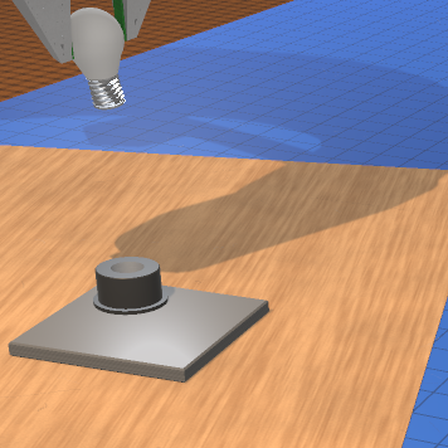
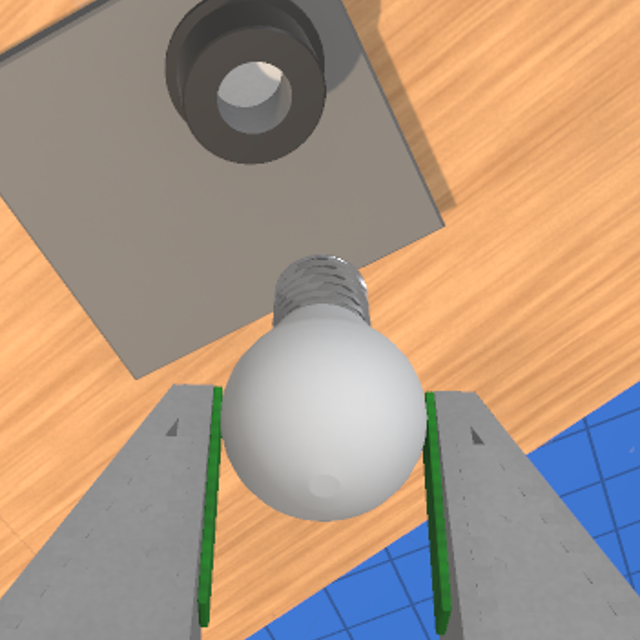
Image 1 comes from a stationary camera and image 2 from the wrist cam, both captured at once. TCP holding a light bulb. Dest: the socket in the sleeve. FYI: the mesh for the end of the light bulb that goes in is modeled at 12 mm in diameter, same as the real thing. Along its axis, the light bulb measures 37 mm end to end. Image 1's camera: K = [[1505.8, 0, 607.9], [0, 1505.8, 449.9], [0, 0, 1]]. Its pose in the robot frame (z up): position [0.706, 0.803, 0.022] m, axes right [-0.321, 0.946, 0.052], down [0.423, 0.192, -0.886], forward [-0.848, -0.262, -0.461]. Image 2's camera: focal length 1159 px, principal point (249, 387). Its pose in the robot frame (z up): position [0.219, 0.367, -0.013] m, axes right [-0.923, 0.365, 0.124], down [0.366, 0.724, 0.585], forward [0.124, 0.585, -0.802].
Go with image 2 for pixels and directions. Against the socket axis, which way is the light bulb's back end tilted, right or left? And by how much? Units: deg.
Left, 9°
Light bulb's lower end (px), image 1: (109, 104)
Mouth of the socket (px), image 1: (127, 267)
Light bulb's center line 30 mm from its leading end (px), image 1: (90, 27)
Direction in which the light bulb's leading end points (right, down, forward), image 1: [0.05, 0.82, 0.57]
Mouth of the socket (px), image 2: (254, 98)
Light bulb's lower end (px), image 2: (320, 293)
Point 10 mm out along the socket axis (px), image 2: (262, 121)
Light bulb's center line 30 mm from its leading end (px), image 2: (323, 443)
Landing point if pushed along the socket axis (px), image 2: (254, 93)
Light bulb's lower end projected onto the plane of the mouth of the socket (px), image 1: (126, 266)
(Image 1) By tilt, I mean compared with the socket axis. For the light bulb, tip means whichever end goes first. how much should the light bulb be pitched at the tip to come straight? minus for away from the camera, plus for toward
+5°
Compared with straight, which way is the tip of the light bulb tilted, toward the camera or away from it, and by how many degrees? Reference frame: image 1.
Away from the camera, 5°
